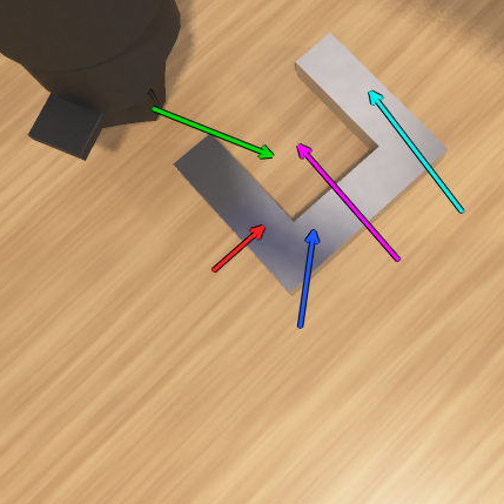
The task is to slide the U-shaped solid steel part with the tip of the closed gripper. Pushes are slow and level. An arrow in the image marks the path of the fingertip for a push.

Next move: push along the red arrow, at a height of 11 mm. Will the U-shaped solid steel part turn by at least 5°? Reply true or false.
false
